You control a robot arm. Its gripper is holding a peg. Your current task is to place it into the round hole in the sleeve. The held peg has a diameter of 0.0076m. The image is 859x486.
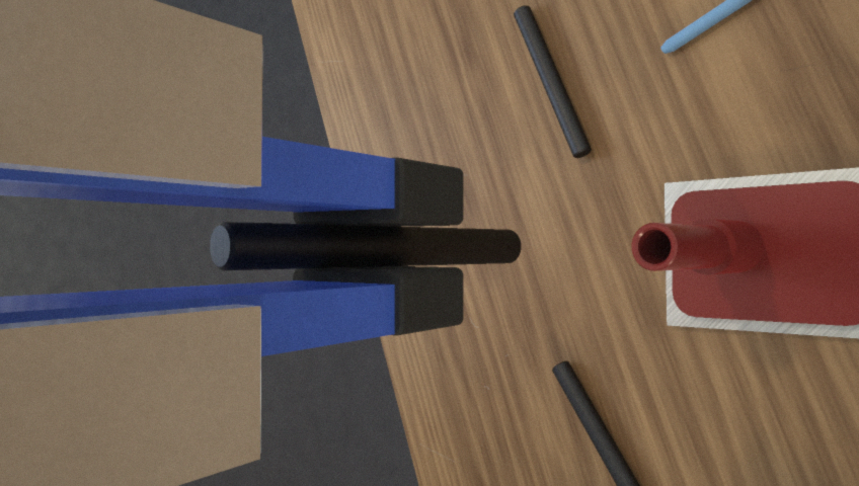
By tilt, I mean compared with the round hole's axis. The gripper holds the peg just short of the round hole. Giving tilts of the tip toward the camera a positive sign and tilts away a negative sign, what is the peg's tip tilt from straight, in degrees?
+1.8°

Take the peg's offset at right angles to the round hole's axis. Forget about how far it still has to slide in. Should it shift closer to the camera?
Yes

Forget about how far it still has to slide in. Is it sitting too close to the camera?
No

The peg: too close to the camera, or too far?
Too far
